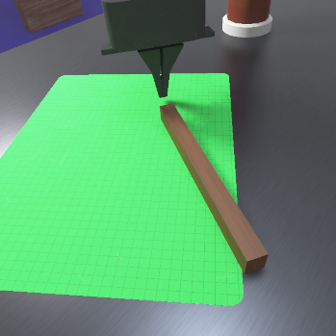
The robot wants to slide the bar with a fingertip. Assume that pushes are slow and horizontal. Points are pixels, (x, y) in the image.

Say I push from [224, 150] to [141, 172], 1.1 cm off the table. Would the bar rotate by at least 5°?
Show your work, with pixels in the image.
In the image, it goes mostly left.
The center of mass is at [200, 168].
The push's line passes above the center of mass.
Pushing left, above the center of mass, turns it counterclockwise.
Answer: Yes.
